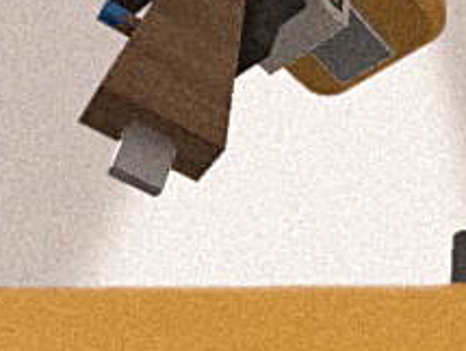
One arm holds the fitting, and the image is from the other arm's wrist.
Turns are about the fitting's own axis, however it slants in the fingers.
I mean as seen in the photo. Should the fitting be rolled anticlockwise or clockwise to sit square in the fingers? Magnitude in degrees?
15° clockwise
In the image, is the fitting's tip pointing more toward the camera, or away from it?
Toward
